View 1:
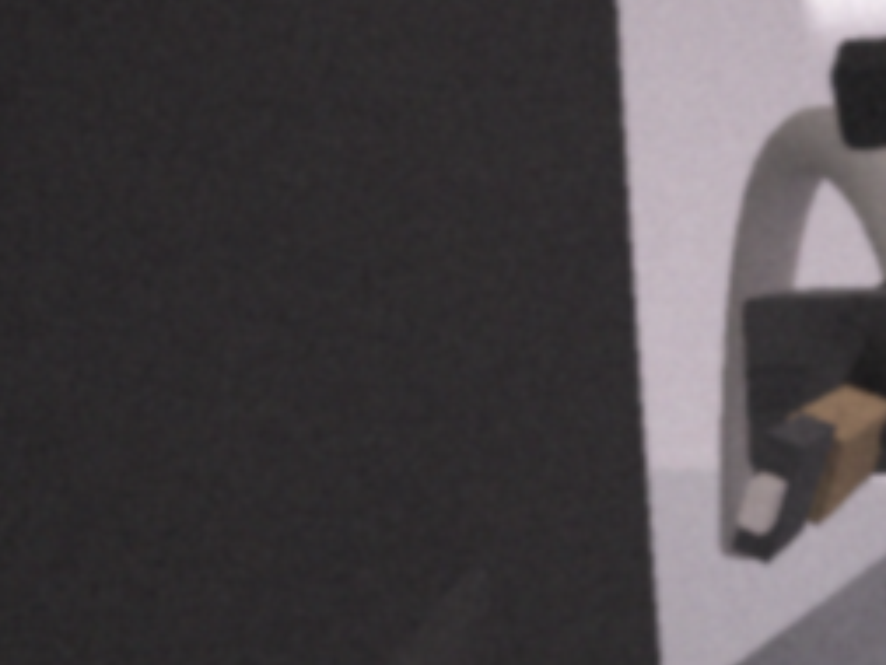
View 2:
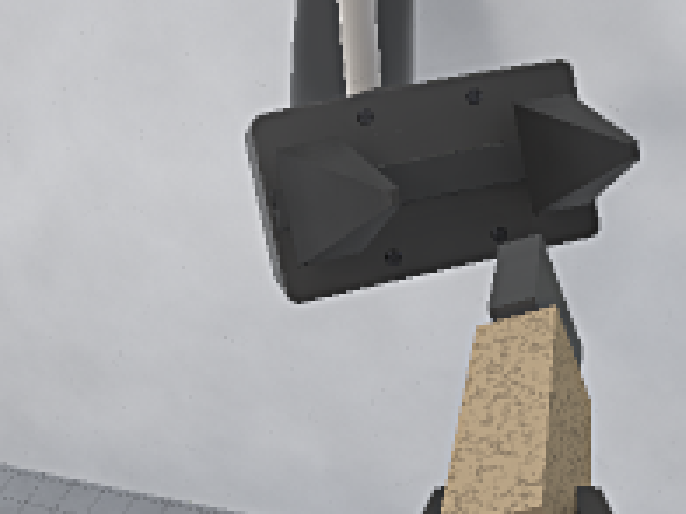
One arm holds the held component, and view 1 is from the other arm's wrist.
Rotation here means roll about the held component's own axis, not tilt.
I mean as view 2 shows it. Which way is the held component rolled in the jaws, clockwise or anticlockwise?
anticlockwise

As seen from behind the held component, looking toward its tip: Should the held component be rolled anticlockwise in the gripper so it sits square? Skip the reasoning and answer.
no

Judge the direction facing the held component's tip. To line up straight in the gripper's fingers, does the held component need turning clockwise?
no

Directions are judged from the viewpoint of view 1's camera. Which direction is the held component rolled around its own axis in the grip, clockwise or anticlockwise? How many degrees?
18.9° clockwise
